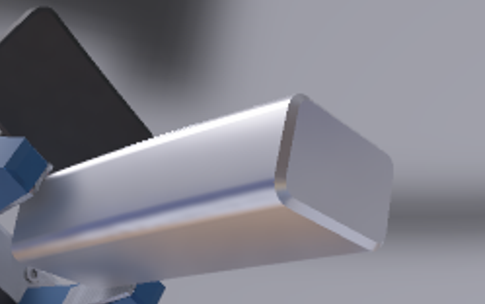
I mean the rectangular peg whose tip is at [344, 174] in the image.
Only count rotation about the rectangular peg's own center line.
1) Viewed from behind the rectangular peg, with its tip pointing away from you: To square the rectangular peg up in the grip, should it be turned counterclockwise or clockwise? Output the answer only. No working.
Counterclockwise
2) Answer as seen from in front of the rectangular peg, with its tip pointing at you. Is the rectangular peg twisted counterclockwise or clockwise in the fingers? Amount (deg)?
Counterclockwise, 24°
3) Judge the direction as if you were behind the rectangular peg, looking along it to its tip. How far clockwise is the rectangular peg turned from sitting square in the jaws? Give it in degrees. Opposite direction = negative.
24
